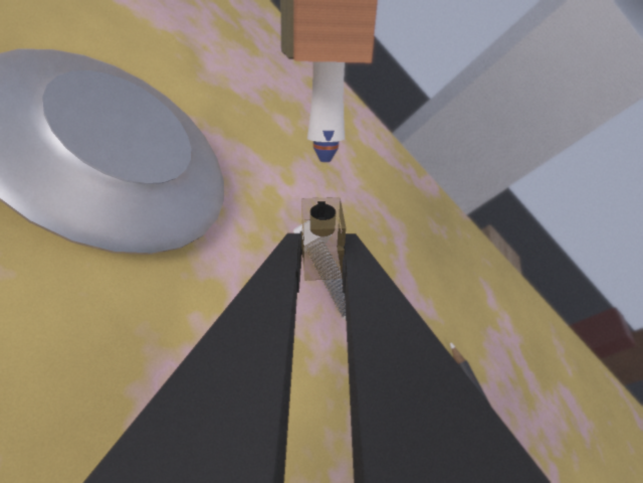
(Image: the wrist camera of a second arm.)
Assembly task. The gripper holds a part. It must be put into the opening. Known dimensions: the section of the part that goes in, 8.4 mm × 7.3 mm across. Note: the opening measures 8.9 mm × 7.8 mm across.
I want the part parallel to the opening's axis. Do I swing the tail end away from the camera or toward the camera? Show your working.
If it were straight, the part would be seen about 57° from end-on
It's seen about 73° from end-on
Its tail end leans 73 - 57 = 16° away from the camera, so its tip points toward the camera
Answer: toward

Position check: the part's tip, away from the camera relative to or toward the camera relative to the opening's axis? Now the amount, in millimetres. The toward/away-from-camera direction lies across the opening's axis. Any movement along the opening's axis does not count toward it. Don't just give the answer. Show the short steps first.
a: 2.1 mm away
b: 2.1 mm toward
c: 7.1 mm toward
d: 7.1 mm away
Tip at (325, 161), opening at (322, 211)
Gap along the axis ≈ 13.0 mm
Pushed straight in, it lands at (324, 197)
Its miss has a component of 14.7 px away from the camera
Scale that way ≈ 2.08 px/mm
Offset = 14.7 / 2.08 = 7.1 mm
Answer: d

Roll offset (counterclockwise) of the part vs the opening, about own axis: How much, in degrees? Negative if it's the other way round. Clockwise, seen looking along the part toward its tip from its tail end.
4

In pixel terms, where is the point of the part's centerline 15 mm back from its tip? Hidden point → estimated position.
(327, 106)

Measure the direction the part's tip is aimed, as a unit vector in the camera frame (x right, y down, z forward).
[-0.03, 0.88, 0.47]

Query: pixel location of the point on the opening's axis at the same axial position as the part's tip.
(324, 175)
